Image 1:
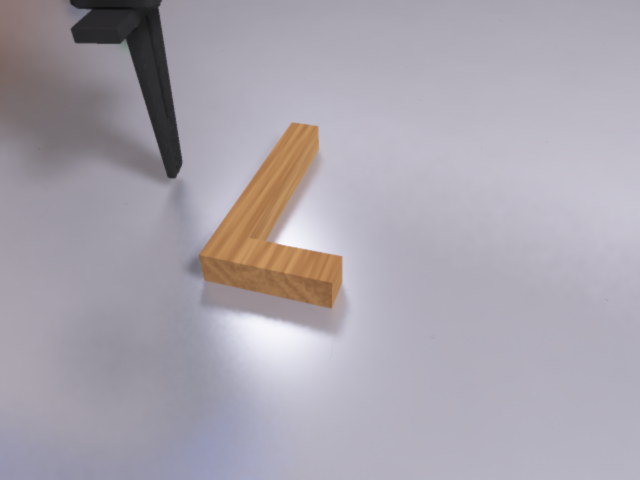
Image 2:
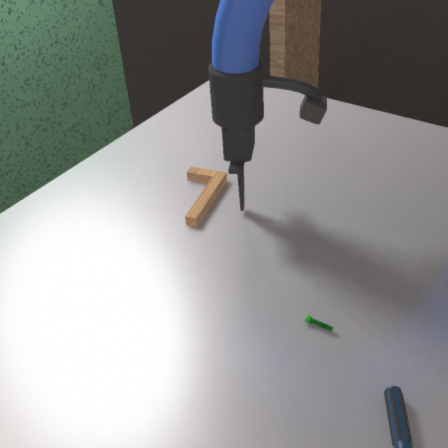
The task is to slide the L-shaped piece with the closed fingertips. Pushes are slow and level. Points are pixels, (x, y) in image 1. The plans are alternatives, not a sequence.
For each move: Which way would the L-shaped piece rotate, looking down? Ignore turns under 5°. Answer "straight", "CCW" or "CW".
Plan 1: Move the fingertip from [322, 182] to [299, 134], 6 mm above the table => CCW
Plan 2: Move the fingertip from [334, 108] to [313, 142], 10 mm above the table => straight
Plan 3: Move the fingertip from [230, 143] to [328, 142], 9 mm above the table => CW
